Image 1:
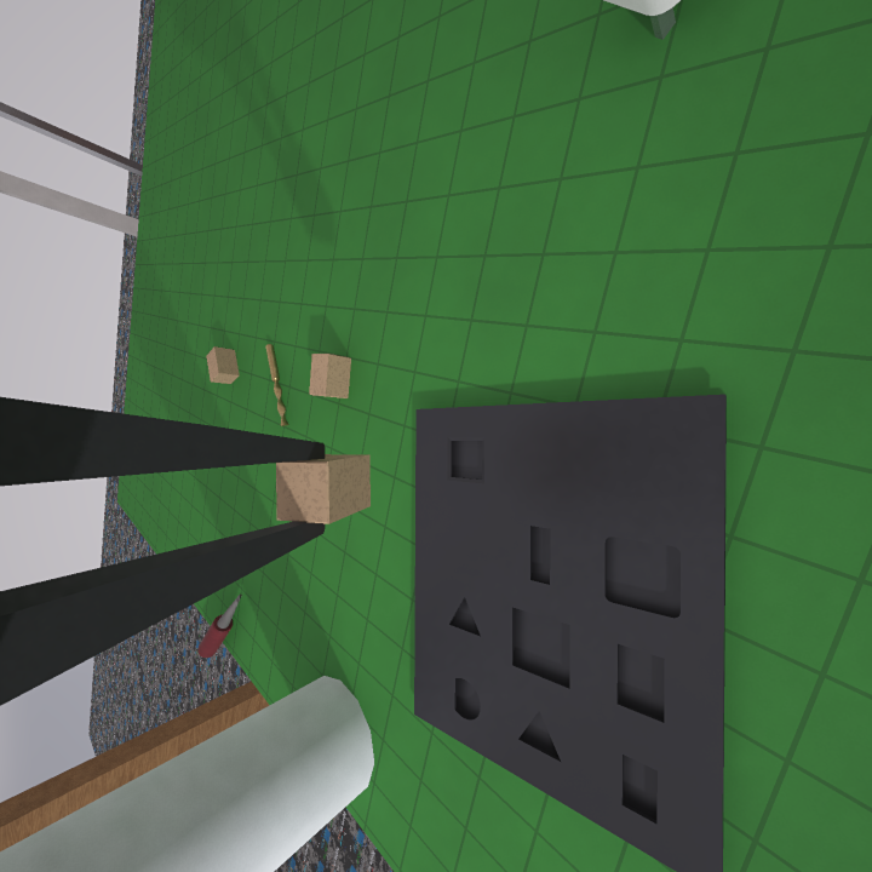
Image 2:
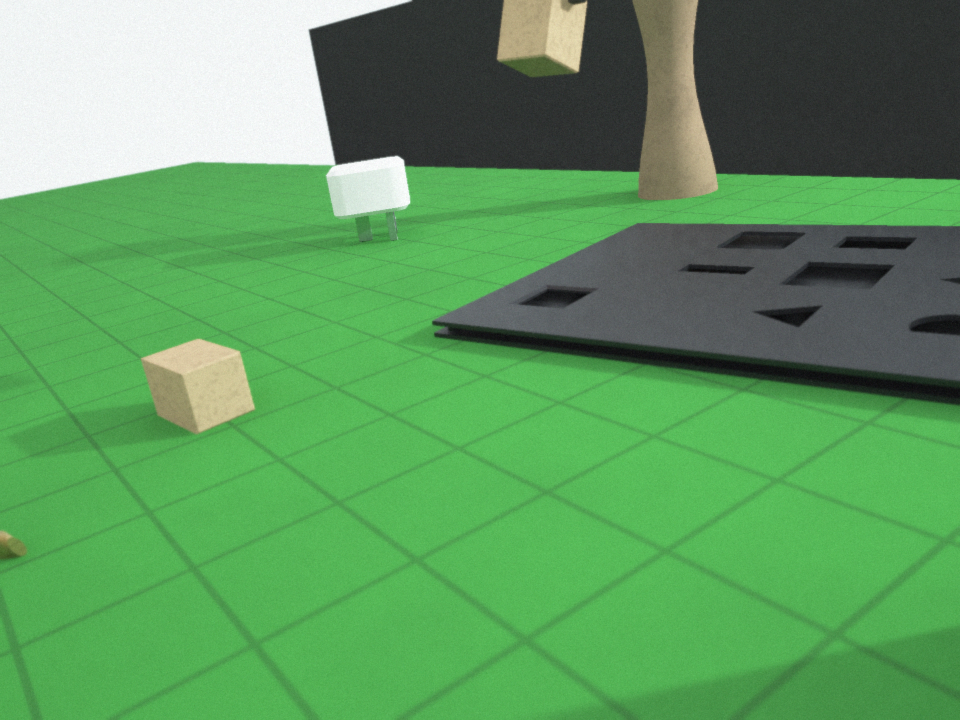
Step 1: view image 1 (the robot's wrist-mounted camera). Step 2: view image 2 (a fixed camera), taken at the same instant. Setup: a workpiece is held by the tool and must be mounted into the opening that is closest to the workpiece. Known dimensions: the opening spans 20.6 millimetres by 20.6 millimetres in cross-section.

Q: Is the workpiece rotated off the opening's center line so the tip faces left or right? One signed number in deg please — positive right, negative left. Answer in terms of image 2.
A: -13.6
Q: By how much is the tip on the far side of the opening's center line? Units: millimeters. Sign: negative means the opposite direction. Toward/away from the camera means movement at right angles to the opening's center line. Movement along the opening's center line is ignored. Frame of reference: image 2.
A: -2.3
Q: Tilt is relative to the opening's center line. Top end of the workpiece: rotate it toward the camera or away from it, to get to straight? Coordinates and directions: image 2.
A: Toward
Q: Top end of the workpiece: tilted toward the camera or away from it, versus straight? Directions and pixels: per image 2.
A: Away
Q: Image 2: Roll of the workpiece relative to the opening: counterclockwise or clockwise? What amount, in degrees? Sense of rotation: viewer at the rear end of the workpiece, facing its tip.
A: counterclockwise, 0.4°
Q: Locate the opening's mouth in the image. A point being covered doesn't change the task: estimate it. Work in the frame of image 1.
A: (465, 459)
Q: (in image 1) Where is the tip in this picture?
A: (348, 479)
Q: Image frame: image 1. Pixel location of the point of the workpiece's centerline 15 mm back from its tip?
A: (326, 485)
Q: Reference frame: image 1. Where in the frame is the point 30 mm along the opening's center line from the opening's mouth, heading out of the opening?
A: (430, 462)
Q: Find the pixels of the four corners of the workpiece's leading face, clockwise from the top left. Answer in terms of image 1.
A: (326, 455), (369, 456), (369, 504), (327, 502)
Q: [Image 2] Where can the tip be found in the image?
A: (537, 67)
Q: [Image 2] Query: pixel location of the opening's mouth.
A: (554, 296)
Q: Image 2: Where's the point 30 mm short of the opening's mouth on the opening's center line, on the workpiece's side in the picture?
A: (544, 215)
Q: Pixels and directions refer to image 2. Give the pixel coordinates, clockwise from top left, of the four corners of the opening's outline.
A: (515, 302), (547, 286), (592, 289), (561, 306)
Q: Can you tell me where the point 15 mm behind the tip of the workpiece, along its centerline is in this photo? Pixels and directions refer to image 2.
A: (543, 21)
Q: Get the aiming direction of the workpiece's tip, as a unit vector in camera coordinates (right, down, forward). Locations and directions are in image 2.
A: [-0.12, 0.99, 0.07]
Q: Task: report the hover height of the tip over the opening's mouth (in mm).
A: 80.2 mm
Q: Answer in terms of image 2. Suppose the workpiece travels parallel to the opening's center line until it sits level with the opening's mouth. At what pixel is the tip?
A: (563, 296)
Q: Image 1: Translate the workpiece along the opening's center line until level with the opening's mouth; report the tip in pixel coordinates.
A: (465, 467)
